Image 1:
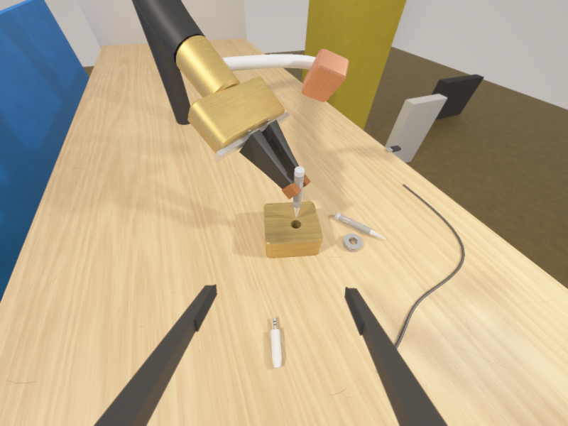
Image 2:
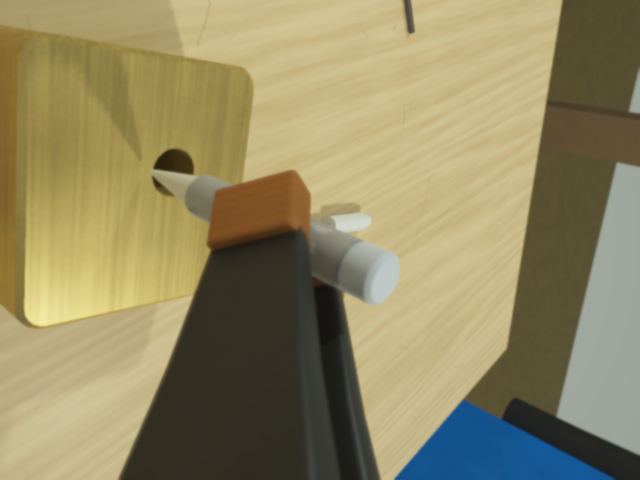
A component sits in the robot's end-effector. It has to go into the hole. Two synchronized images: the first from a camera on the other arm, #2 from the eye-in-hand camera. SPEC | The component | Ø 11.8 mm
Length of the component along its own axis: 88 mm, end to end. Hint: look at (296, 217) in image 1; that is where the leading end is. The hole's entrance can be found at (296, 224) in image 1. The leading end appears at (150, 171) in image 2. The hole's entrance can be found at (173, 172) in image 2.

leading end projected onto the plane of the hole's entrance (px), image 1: (296, 218)
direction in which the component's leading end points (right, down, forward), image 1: [0.00, 0.66, 0.75]
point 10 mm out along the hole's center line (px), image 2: (192, 180)
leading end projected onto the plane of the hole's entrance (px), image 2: (144, 168)
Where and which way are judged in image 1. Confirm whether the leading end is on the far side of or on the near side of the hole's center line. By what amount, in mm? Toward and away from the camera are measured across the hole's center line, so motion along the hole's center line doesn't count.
11 mm to the far side
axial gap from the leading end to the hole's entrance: 3 mm
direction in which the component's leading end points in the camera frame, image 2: [-0.73, -0.33, 0.60]
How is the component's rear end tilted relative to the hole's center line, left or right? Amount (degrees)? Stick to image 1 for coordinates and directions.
2° left
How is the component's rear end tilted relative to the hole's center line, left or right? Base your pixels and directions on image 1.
left
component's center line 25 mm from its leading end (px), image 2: (200, 194)
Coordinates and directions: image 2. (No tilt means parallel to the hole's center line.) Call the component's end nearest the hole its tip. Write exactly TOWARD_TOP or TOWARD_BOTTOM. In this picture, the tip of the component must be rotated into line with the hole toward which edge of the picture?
TOWARD_BOTTOM
